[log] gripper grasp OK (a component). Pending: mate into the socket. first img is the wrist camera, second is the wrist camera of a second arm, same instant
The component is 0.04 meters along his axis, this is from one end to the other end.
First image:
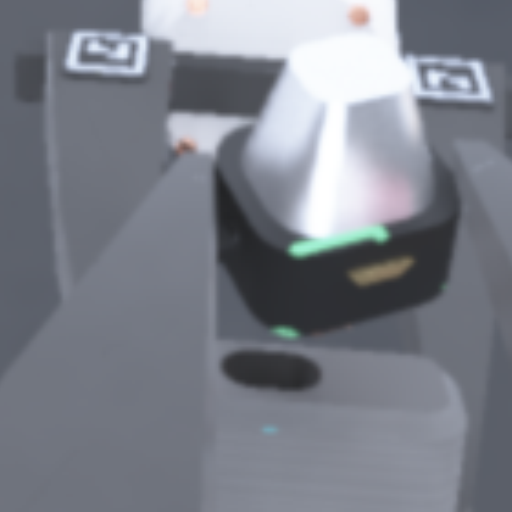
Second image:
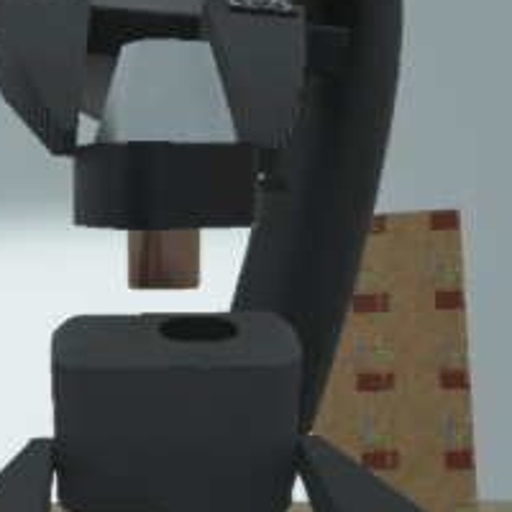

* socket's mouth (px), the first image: (271, 369)
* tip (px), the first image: (321, 308)
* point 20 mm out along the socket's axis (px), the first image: (284, 230)
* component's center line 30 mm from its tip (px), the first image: (342, 131)
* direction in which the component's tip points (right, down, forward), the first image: [-0.03, 0.86, 0.51]
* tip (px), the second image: (163, 287)
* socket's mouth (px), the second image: (198, 329)
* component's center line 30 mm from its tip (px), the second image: (165, 105)
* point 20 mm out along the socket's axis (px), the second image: (199, 218)
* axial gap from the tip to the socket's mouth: 8.5 mm
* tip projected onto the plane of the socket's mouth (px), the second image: (163, 333)
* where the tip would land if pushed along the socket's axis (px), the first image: (315, 367)
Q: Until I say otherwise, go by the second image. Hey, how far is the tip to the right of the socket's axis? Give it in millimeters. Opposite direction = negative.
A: -5.8
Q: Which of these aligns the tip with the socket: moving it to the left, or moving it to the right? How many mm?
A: right, 5.8 mm
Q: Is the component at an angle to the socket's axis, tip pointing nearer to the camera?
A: yes
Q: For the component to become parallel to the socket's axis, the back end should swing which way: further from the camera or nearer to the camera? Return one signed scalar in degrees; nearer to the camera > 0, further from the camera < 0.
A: 18
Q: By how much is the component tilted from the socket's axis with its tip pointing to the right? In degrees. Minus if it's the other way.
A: 0
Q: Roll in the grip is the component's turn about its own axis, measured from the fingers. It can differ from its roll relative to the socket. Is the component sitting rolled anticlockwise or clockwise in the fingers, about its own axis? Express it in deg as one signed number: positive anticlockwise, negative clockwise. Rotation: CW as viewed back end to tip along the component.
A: 21
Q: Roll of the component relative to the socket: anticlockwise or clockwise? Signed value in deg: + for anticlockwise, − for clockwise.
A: 23
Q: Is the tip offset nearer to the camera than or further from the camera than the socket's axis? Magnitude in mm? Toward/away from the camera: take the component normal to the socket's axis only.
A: nearer, 1.9 mm
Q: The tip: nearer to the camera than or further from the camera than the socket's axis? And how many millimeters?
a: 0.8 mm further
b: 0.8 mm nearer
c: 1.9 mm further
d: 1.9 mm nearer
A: d
